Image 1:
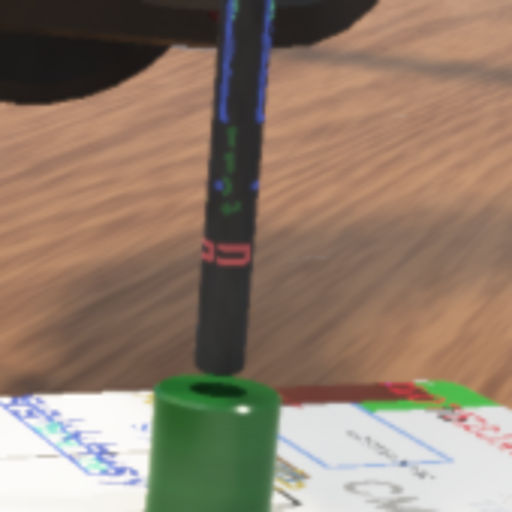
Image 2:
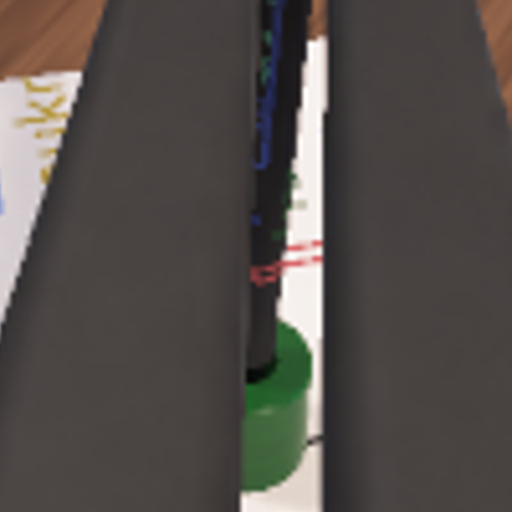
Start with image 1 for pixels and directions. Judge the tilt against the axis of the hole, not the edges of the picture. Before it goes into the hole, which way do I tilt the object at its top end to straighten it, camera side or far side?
Far side
